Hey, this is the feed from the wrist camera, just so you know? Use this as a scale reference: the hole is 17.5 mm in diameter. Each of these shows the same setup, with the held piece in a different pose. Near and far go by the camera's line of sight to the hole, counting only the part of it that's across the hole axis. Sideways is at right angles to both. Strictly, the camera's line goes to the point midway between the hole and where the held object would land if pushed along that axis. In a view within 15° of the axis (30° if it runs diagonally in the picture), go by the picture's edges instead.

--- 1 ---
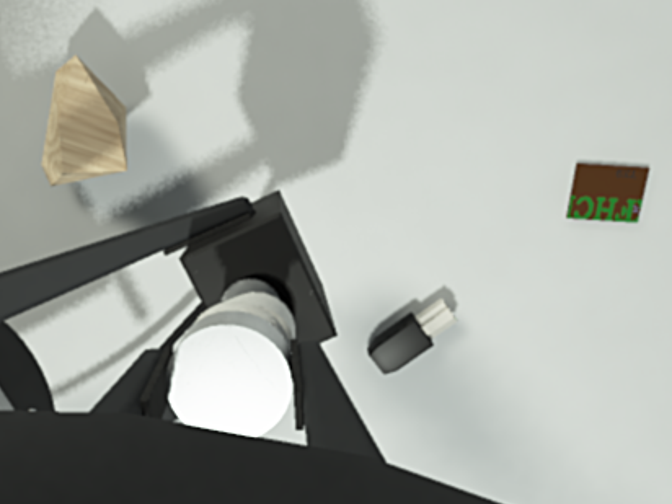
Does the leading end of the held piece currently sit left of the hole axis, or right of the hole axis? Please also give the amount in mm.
left, 3 mm
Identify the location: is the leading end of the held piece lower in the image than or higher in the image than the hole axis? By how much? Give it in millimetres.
0 mm
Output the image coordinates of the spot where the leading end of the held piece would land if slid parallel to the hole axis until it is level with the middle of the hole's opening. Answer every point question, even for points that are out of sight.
(251, 307)
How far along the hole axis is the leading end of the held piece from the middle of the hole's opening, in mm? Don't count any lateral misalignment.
Unclear when looking along the axis: probably 0 to 10 mm. A side view would settle it.

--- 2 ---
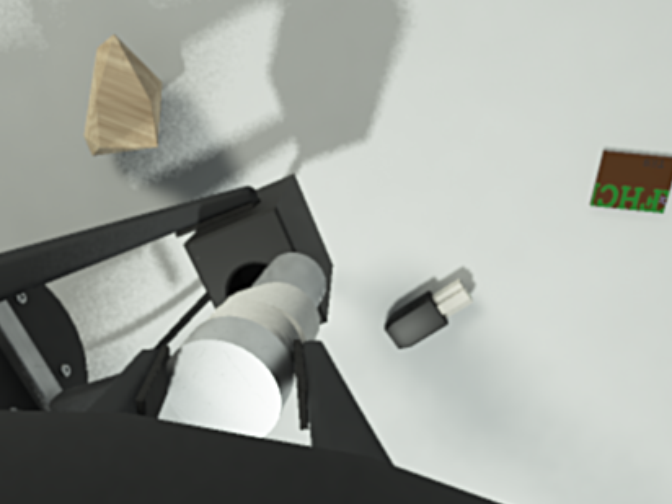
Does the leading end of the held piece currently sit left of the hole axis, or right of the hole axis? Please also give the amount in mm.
right, 9 mm
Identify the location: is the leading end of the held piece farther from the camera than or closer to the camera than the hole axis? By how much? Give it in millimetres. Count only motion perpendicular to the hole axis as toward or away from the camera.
closer, 13 mm
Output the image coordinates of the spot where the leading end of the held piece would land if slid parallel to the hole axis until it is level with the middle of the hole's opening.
(301, 262)
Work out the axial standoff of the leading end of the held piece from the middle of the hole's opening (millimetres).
18 mm

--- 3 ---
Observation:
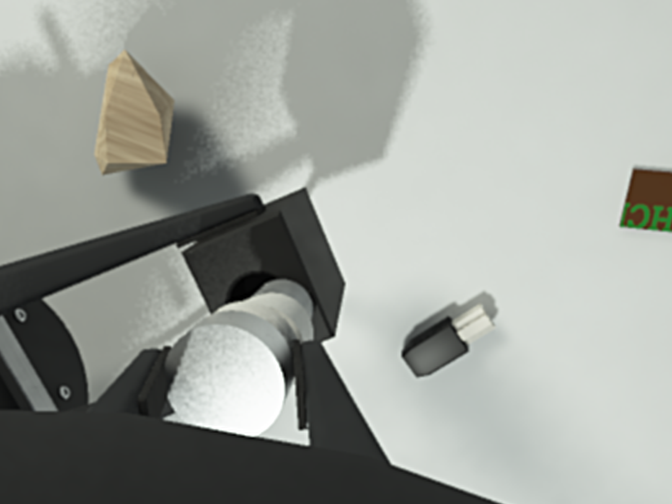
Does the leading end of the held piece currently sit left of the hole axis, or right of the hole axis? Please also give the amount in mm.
right, 6 mm
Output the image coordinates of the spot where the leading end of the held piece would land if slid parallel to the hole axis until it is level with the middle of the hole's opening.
(285, 306)
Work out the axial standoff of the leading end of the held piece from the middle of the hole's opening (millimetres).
2 mm

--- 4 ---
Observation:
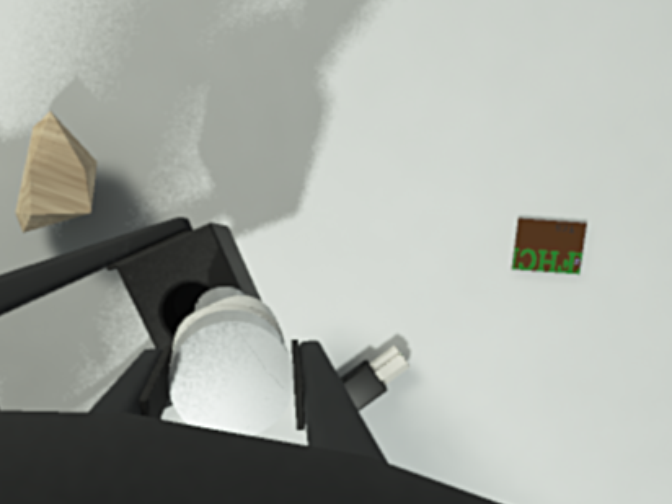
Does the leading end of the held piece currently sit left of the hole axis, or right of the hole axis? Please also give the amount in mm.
right, 10 mm
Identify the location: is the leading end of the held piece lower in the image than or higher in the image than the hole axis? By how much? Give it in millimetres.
0 mm
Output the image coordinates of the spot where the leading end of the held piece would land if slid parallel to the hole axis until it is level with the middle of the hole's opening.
(227, 311)
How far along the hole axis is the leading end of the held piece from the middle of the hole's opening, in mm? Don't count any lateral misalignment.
Unclear when looking along the axis: probably 1 to 21 mm. A side view would settle it.

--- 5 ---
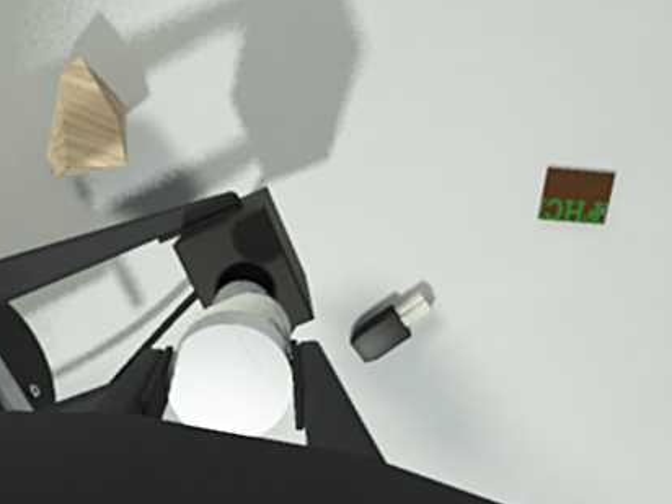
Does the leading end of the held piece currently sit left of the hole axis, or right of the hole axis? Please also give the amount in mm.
0 mm
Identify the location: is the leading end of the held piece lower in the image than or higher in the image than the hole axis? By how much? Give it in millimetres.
0 mm
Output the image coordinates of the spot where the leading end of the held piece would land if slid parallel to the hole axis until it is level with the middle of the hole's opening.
(246, 291)
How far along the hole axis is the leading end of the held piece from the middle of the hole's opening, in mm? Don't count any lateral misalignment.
Unclear when looking along the axis: probably 10 to 32 mm. A side view would settle it.

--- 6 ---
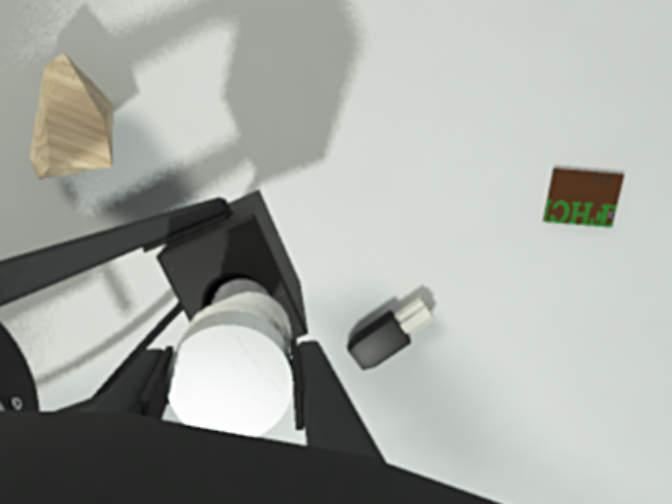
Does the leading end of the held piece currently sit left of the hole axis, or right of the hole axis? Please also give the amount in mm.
right, 2 mm
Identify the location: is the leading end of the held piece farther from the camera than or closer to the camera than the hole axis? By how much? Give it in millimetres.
closer, 2 mm
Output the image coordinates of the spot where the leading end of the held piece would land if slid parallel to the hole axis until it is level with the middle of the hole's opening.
(244, 300)
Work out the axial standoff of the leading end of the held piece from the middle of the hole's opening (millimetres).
8 mm

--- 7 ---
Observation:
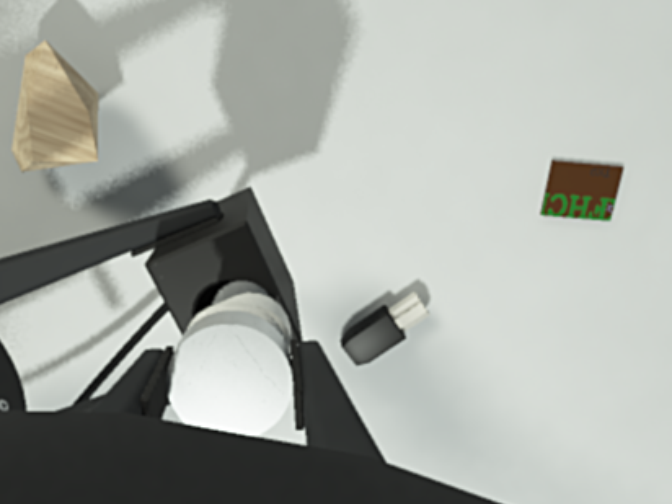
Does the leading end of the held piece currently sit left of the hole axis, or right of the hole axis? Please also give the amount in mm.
right, 4 mm
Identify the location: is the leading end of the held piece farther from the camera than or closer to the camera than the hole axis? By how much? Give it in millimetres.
closer, 2 mm
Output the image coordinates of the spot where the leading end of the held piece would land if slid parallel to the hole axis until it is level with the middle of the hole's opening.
(243, 308)
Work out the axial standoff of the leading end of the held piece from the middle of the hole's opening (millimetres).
2 mm
